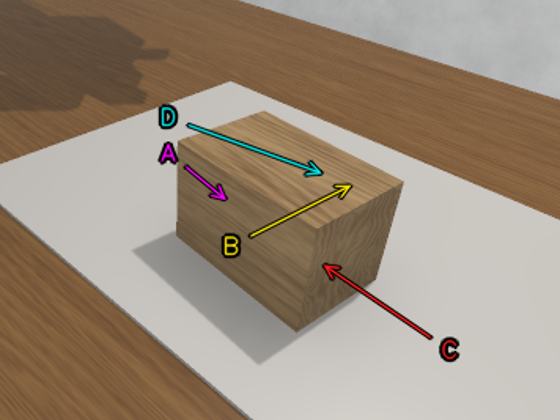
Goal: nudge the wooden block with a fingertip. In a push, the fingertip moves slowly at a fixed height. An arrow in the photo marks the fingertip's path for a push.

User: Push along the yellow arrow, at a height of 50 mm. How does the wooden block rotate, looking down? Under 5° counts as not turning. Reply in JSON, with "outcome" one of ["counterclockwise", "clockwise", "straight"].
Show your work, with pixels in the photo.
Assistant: The push goes from [250, 236] to [349, 186].
In the photo, it goes mostly right.
The center of mass is at [278, 211]. Projected to the push's height, it's at [284, 169].
The push's line passes below the center of mass.
Pushing right, below the center of mass, turns it counterclockwise.
Answer: {"outcome": "counterclockwise"}
